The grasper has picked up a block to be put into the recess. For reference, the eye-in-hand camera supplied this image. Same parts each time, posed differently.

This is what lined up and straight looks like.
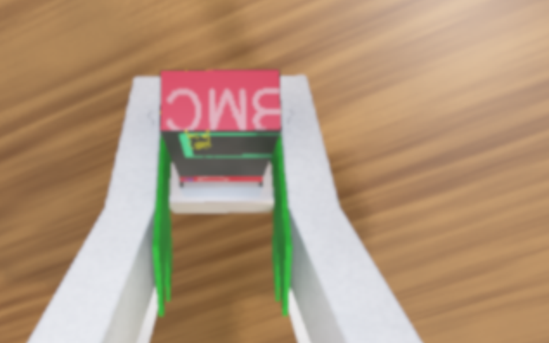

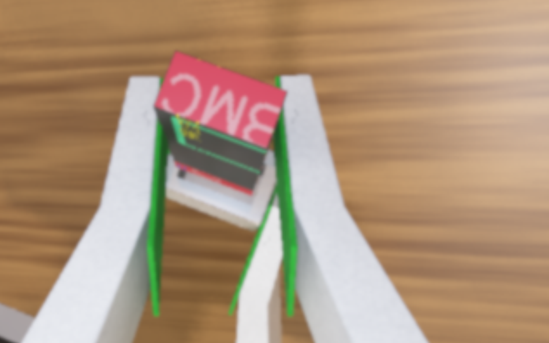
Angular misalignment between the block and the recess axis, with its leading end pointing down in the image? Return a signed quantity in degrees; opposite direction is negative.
0

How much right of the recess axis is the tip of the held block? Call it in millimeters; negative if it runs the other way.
-0.1

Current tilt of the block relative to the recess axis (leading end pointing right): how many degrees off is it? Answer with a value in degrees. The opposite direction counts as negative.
0

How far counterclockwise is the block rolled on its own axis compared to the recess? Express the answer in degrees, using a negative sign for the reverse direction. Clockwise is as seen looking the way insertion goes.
0

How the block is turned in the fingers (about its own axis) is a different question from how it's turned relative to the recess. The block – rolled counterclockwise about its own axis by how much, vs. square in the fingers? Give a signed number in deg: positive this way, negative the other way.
-21

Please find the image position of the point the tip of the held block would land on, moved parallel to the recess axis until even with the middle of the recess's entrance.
(221, 169)

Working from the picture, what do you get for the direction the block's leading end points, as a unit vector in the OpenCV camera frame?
[0.05, 0.28, 0.96]
